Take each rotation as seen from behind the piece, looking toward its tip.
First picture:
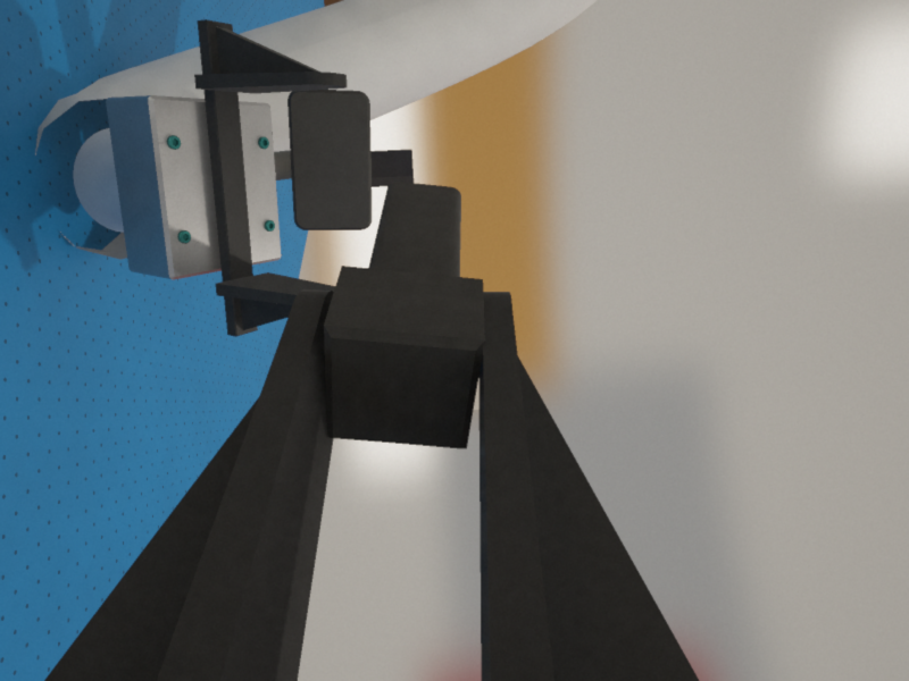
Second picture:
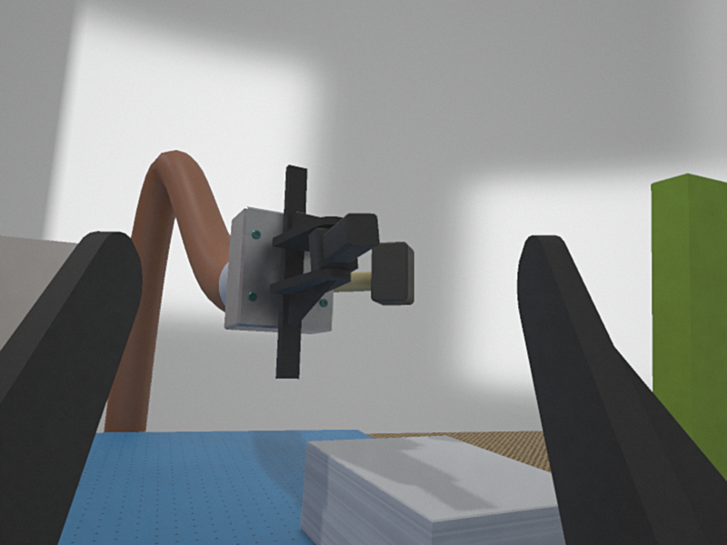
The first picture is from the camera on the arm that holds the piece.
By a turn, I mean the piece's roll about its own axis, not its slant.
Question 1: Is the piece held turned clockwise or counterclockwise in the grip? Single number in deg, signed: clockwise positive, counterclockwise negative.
+6
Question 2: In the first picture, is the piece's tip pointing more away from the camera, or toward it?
away
